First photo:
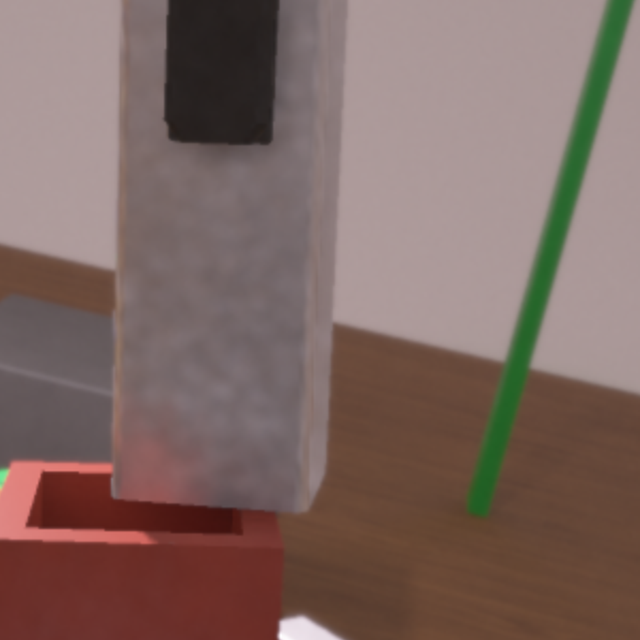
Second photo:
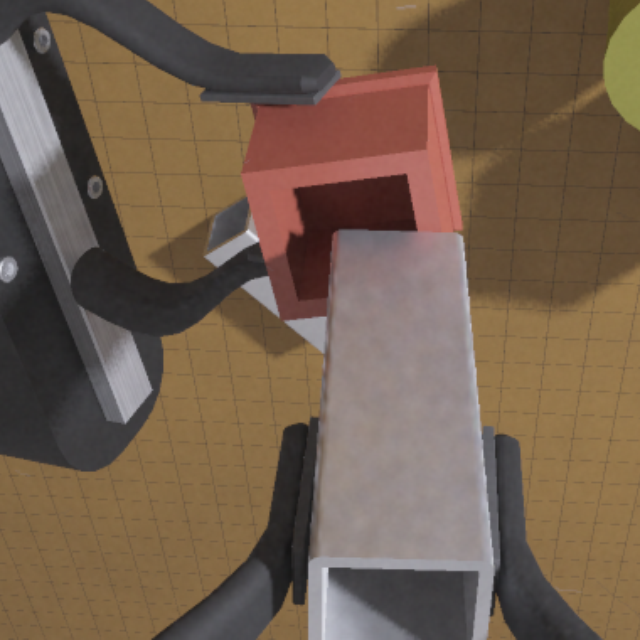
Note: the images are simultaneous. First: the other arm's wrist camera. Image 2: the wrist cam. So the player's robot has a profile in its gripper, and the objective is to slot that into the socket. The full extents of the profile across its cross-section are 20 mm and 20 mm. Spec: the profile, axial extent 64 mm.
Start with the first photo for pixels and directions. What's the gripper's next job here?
Tilt the profile's rear end 2° to the near side, pivoting on its tip. Twist it 11° counterclockwise, as seen from its rear end. Shift the profile 8.9 mm left and 5.8 mm to the near side. Then slide it straight in.

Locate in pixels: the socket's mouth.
(136, 500)

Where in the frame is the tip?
(222, 483)

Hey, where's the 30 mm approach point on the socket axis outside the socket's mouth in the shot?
(144, 205)

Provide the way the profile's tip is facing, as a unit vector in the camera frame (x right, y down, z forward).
[-0.02, 0.98, 0.20]

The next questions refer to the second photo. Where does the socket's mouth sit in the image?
(350, 239)

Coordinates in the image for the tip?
(396, 284)

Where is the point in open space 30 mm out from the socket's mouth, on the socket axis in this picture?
(336, 367)

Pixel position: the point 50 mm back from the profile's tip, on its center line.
(397, 528)

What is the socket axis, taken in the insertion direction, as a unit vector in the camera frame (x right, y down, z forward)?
[0.05, -0.53, 0.85]

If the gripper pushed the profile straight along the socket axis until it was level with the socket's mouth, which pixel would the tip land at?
(396, 282)

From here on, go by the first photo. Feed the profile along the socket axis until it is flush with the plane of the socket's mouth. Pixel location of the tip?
(222, 488)
